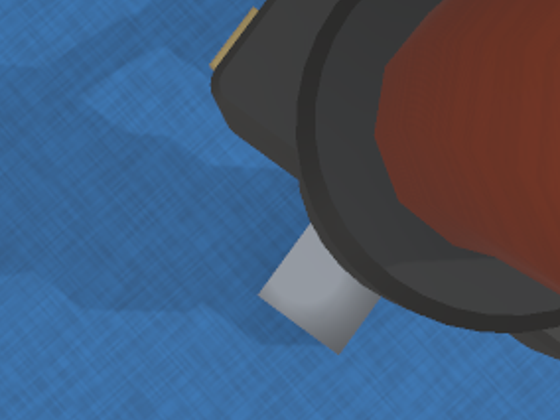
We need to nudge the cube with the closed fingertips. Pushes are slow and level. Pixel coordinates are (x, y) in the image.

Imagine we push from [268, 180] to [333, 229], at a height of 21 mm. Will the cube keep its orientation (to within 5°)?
No.
